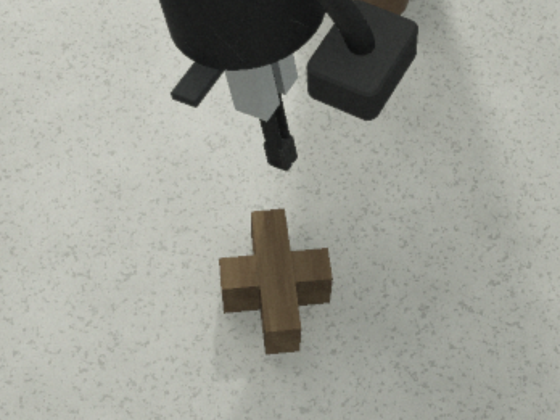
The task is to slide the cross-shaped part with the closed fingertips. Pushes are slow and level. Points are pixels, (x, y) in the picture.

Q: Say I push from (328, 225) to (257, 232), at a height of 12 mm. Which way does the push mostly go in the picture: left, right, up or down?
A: left

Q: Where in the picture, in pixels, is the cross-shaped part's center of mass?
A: (275, 280)

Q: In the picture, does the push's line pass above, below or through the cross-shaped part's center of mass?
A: Above it

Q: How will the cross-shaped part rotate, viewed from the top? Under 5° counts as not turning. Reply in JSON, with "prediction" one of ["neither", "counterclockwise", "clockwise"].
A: {"prediction": "counterclockwise"}
